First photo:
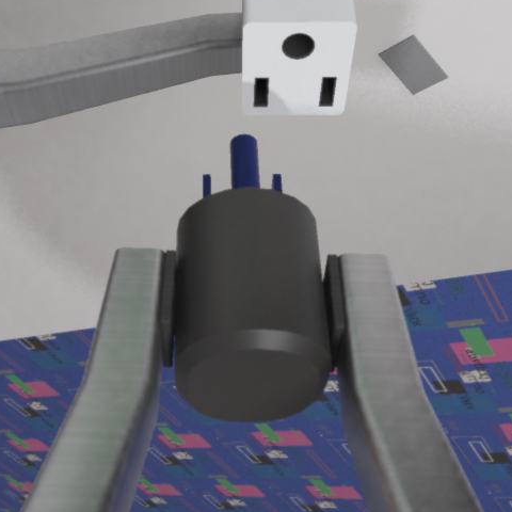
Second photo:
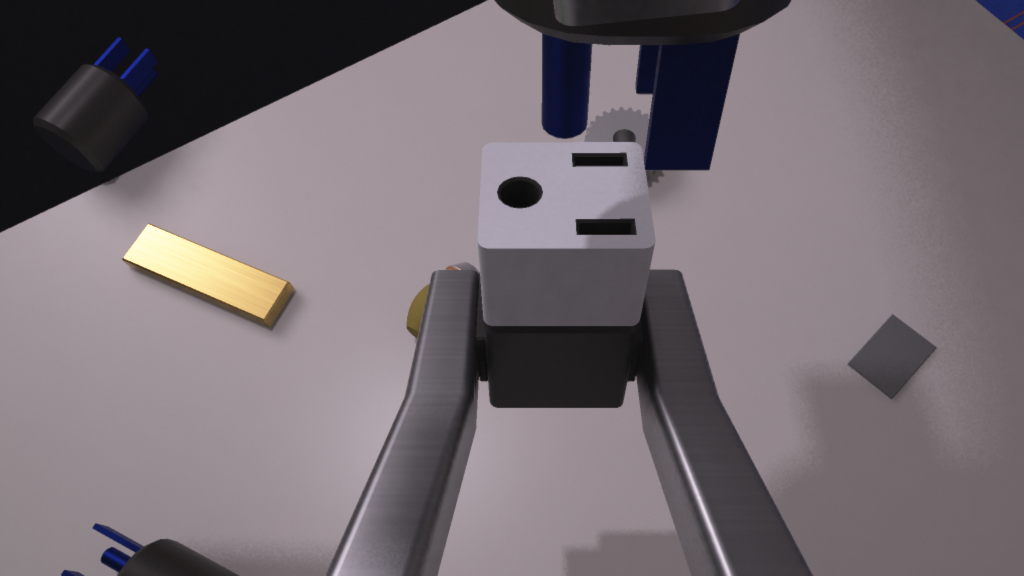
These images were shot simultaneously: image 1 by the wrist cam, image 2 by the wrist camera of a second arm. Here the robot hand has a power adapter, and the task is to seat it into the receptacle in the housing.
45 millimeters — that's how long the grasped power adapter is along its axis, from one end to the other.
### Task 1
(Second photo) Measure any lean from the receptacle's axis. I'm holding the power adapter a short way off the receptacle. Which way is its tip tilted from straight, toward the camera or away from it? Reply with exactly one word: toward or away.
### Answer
toward
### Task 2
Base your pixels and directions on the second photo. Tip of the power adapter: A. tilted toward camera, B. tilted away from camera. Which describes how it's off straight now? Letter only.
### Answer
A
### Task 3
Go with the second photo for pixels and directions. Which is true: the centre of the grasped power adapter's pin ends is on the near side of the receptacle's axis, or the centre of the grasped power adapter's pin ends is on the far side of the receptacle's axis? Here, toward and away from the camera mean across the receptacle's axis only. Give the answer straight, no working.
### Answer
Near side
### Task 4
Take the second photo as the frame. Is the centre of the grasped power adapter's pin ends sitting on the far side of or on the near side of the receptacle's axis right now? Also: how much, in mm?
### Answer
9.4 mm to the near side
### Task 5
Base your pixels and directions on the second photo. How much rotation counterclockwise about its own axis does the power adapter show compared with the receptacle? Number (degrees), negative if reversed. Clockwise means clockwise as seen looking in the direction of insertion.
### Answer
-2
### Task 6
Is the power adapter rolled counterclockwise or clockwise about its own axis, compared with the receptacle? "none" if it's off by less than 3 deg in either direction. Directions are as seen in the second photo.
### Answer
none
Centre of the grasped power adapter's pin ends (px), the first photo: [242, 165]
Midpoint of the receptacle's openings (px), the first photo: [296, 71]
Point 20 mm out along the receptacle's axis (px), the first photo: [300, 150]
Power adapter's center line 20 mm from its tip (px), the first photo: [246, 254]
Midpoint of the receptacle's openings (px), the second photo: [564, 192]
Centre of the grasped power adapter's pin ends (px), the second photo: [620, 128]
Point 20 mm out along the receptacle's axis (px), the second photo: [571, 63]
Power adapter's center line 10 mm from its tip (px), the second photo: [629, 42]
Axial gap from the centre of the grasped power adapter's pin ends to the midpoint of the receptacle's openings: 19.0 mm
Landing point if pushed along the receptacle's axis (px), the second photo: [605, 248]
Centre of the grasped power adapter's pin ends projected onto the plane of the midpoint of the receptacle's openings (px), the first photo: [242, 91]
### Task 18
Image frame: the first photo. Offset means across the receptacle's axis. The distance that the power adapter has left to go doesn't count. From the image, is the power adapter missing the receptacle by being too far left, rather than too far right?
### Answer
Yes
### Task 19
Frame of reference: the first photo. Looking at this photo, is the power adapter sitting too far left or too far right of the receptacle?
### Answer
It's sitting too far left.
